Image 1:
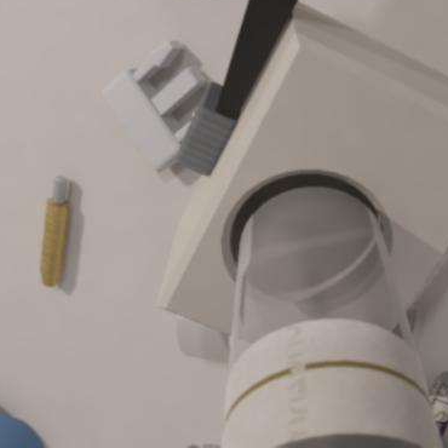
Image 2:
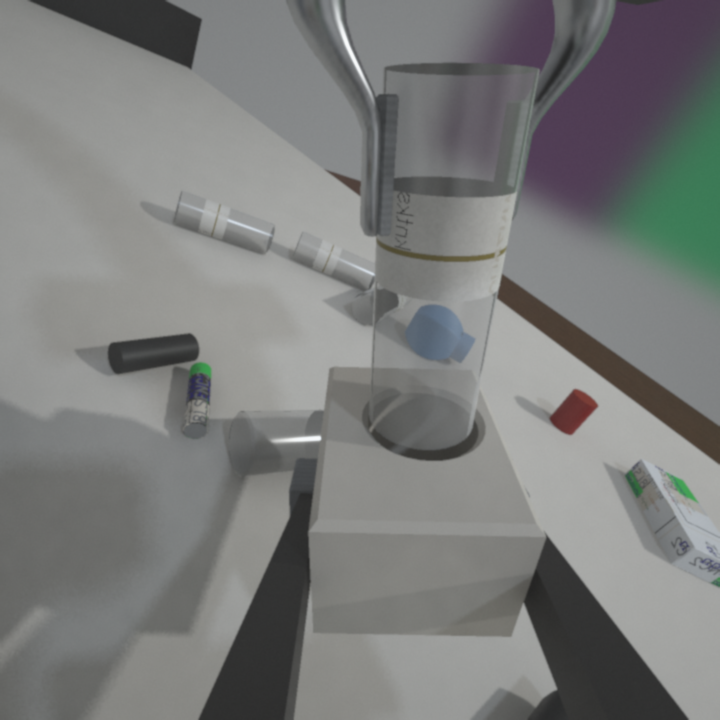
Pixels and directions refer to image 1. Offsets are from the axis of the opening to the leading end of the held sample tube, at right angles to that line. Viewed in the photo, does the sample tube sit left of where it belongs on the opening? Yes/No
No
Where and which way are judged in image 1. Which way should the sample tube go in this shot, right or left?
It should go left.
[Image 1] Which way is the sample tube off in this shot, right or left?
It's off to the right.
